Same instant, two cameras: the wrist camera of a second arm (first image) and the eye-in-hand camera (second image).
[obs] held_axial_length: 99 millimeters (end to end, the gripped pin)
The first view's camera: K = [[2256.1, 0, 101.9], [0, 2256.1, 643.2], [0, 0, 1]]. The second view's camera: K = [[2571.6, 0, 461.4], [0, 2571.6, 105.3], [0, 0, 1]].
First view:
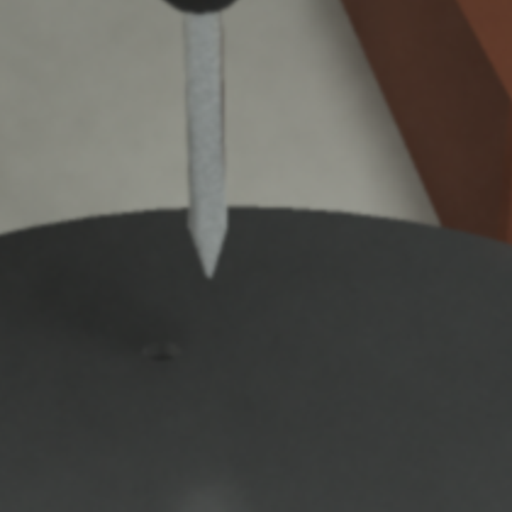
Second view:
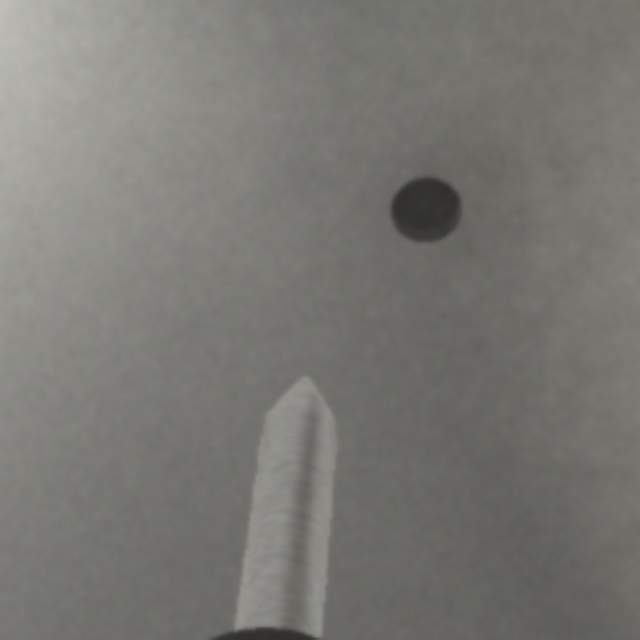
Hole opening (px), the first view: (161, 351)
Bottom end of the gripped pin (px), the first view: (209, 275)
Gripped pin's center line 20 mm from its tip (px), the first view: (205, 133)
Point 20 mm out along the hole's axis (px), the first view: (160, 214)
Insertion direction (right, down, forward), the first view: [0.03, 0.79, 0.61]
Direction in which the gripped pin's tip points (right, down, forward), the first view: [0.05, 0.75, 0.66]
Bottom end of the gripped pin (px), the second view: (305, 381)
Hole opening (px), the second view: (426, 210)
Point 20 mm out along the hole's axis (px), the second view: (445, 342)
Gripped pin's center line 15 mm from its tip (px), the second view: (293, 494)
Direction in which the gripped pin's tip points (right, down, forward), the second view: [-0.01, -0.34, 0.94]
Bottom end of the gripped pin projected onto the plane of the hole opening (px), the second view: (302, 276)
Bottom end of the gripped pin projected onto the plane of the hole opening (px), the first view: (209, 380)
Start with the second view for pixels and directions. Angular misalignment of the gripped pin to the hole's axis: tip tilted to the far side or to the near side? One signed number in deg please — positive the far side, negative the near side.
2
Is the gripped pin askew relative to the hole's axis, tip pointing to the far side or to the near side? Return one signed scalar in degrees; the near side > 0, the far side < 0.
-2
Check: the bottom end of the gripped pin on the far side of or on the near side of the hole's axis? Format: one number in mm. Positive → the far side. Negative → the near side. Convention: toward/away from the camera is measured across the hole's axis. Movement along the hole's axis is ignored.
4.2
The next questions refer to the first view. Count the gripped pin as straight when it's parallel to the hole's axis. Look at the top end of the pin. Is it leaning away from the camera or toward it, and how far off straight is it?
Toward the camera, 4 degrees
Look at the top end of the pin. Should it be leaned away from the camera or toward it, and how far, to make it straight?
Away from the camera, 4 degrees
